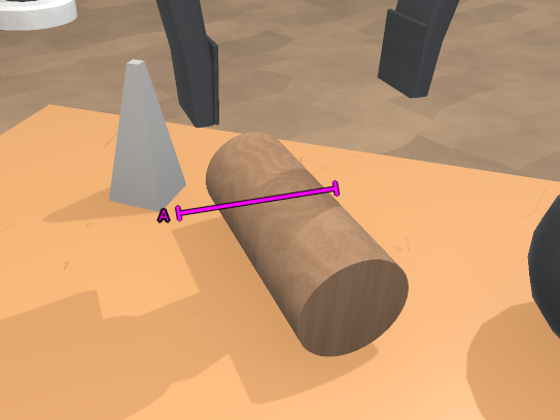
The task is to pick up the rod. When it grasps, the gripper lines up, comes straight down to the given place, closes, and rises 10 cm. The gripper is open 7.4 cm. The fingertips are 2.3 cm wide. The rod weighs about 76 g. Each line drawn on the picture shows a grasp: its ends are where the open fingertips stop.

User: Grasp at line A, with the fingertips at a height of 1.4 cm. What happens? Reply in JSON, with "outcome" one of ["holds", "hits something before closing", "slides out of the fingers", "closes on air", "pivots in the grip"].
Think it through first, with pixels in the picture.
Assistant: Open fingertips: (178, 213) and (335, 188)
Way in: clear.
The fingers overlap it by 2.7 cm from their tips.
Width at the pads: 4.1 cm
Once gripped, the pads press on it head-on.
Weight: about 76 g
Center of mass: (292, 230), 3.4 cm horizontally from the middle of where it's gripped
The pads can hold that.
Answer: {"outcome": "holds"}
